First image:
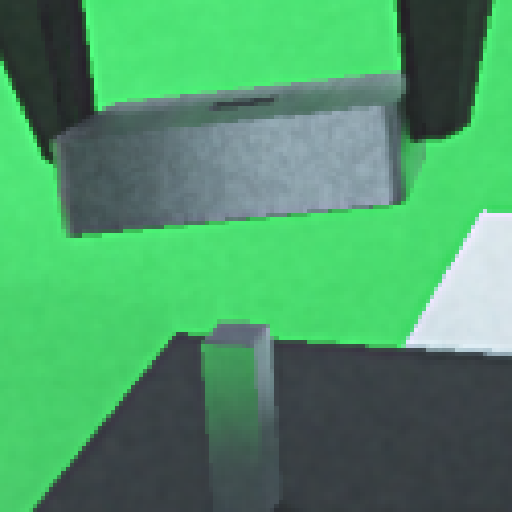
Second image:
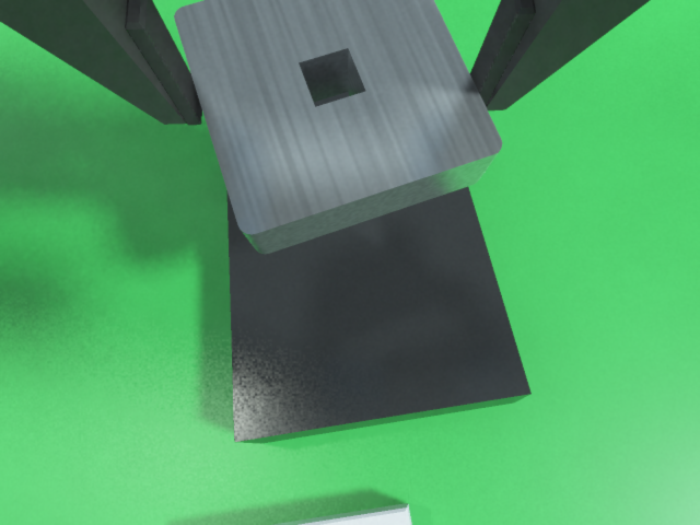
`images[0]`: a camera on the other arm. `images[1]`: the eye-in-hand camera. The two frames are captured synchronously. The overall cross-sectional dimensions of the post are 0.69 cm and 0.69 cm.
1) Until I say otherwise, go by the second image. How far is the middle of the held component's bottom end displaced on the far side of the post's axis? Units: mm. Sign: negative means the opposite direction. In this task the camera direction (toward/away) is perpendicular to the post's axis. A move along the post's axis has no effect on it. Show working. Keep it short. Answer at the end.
The second image: leading end at [333, 117], post at [350, 147]
The first image: leading end at [253, 195], post at [235, 331]
Let g be the gap along the axis, d the offset away from the second image's camera, and s the offset to the right in the second image
s ≈ -1.8 mm
In the second image it looks 5.7 mm out along the axis: 0.62 g + 0.79 d + 0.01 s = 5.7
In the first image it looks 16.6 mm out along the axis: 0.92 g - 0.38 d + 0.11 s = 16.6
Solving: g = 16.0 mm, d = -5.4 mm
Answer: -5.4
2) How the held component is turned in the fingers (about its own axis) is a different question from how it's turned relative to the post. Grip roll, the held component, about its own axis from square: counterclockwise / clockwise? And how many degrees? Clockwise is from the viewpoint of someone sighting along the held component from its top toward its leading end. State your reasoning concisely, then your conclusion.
Across its leading end, its midline runs from [224, 151] to [438, 84]
Square in the fingers, that would run from [220, 122] to [446, 112]
So it's rolled about 17° counterclockwise
Answer: Counterclockwise, 17 degrees
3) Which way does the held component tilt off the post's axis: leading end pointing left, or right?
Left
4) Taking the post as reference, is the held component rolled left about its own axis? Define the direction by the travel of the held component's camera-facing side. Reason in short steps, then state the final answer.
Across its leading end, its midline runs from [224, 151] to [438, 84]
Matched to the post, that would run from [220, 132] to [444, 102]
So it's rolled about 11° right
Answer: No
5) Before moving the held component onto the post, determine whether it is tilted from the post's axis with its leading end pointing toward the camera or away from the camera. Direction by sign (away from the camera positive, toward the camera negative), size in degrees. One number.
11
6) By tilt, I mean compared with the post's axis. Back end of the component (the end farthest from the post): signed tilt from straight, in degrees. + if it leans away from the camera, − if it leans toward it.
-11°
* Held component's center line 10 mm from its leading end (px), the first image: [244, 114]
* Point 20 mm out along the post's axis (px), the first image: [225, 180]
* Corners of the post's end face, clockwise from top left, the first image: [220, 320], [266, 323], [251, 343], [205, 339]
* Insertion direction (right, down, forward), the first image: [0.09, 0.90, 0.43]
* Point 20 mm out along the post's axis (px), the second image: [334, 76]
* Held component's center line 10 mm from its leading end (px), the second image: [332, 82]
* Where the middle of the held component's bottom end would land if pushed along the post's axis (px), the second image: [346, 169]
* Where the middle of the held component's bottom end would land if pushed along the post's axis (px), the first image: [260, 315]
